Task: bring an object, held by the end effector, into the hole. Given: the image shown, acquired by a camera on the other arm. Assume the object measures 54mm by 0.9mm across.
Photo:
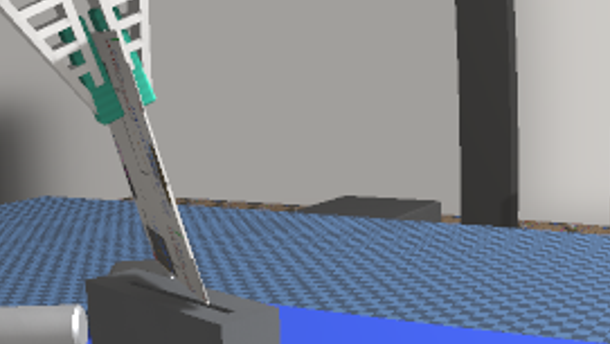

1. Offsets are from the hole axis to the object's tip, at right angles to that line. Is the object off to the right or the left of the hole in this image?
The right
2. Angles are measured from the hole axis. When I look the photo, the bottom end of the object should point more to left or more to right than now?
left
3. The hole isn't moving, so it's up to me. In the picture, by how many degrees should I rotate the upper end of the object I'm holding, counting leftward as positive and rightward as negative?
-14.1°
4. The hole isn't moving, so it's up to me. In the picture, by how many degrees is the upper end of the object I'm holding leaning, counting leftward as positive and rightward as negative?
14.1°
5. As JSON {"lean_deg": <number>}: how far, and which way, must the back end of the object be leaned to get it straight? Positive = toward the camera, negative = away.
{"lean_deg": -8.1}
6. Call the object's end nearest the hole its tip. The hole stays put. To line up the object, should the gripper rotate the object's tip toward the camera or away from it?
Rotate the tip 8.1° toward the camera.
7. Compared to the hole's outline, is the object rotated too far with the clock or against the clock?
with
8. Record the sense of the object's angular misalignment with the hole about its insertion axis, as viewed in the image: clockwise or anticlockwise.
clockwise
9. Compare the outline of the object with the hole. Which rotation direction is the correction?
Counterclockwise
